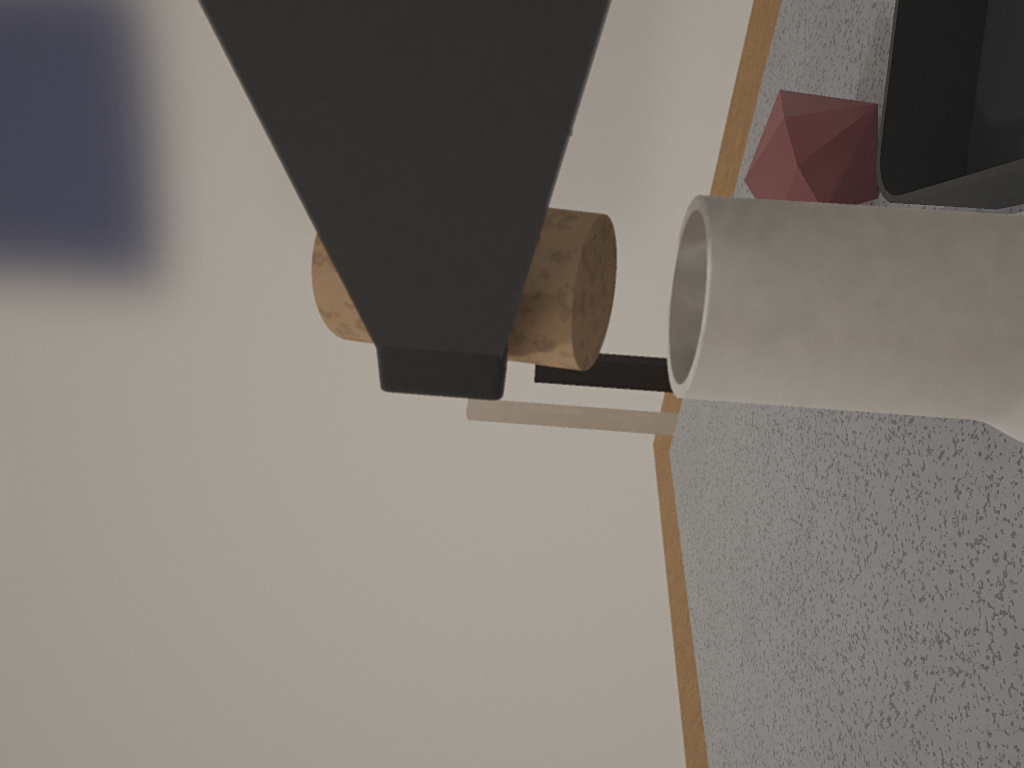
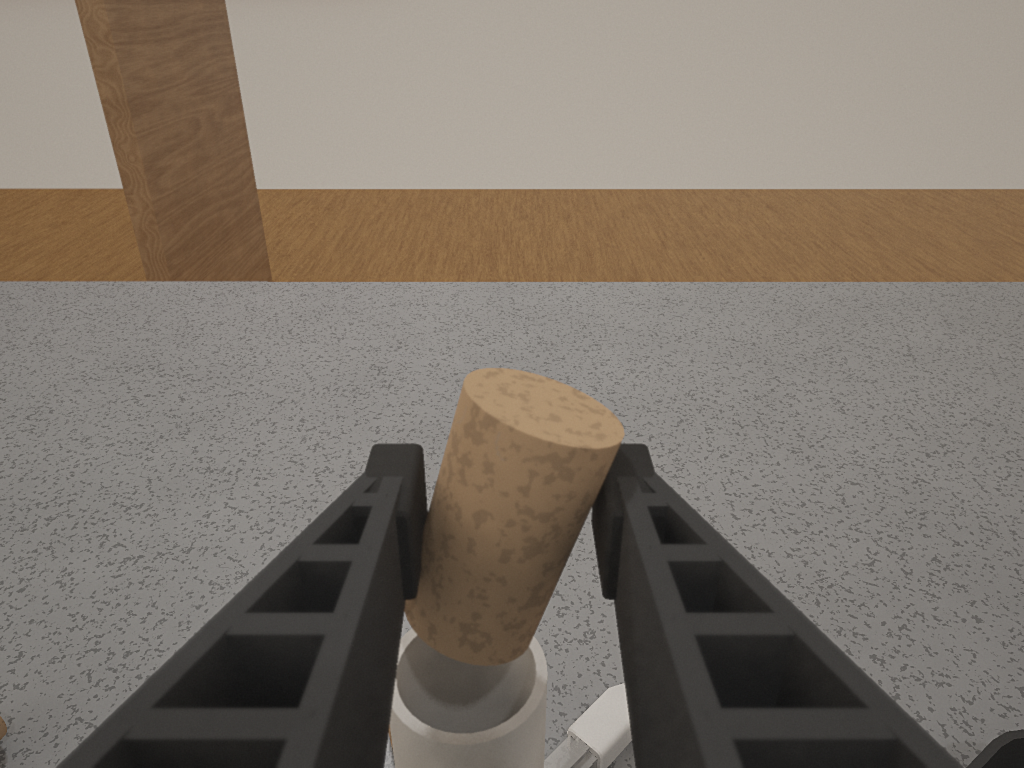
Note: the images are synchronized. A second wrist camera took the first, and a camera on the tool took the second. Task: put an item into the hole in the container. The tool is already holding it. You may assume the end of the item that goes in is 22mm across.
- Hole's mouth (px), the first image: (686, 298)
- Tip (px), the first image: (596, 293)
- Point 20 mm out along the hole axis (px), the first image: (534, 287)
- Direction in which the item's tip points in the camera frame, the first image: [0.92, 0.16, -0.35]
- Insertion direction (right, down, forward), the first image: [1.00, 0.07, -0.04]
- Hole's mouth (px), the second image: (466, 669)
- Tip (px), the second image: (469, 614)
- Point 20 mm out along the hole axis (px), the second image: (462, 578)
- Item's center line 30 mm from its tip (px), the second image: (528, 449)
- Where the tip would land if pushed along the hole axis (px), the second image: (471, 666)
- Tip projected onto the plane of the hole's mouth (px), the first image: (684, 299)
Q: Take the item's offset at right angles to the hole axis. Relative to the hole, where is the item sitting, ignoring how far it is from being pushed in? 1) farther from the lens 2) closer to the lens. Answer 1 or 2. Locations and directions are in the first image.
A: 1
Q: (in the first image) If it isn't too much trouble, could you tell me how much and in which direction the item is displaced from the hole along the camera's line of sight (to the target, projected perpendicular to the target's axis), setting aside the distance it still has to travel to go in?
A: 1.0 mm away from the camera
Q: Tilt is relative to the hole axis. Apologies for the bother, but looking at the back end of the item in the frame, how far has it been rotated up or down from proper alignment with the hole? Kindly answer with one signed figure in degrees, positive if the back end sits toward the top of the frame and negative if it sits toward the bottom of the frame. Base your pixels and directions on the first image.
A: +3.0°
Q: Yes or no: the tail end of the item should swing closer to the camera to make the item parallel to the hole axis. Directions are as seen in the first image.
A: Yes
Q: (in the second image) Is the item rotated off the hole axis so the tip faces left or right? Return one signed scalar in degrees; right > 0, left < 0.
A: -18.1
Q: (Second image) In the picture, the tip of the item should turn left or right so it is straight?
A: right
